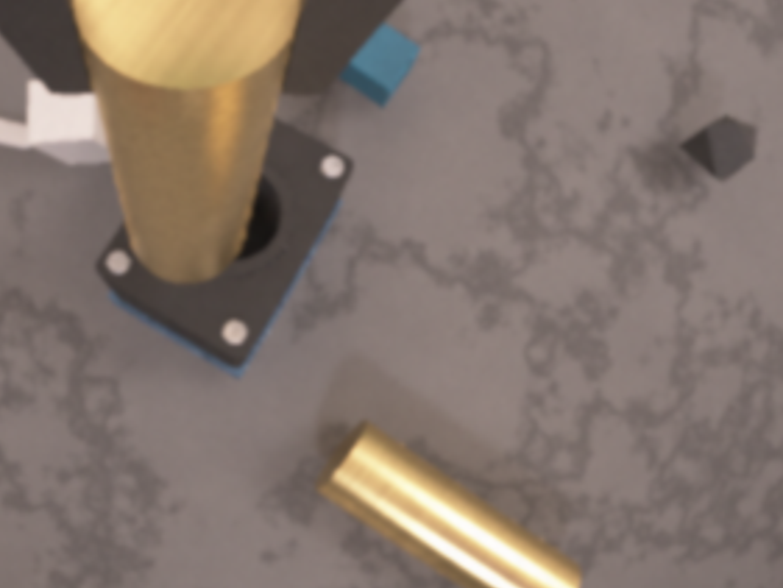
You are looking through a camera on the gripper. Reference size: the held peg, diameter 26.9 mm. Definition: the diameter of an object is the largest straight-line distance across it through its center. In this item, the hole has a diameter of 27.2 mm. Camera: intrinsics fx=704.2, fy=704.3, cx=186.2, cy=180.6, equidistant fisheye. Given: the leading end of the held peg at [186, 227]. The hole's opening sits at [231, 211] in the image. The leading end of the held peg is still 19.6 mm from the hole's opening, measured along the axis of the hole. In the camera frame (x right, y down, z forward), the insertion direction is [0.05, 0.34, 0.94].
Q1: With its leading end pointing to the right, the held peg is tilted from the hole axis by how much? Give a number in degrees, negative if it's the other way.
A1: -3

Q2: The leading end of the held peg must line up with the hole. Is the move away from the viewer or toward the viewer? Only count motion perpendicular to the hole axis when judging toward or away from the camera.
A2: Away

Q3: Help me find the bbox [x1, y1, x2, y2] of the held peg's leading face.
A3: [129, 175, 243, 283]

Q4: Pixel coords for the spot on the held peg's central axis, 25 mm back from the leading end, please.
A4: [186, 189]

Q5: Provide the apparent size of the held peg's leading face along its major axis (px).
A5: 114

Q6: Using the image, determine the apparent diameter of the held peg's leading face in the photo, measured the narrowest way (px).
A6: 108

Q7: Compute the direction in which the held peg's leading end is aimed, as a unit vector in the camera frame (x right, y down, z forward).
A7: [0.00, 0.37, 0.93]

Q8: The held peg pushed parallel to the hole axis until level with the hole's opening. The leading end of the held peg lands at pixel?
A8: [190, 248]
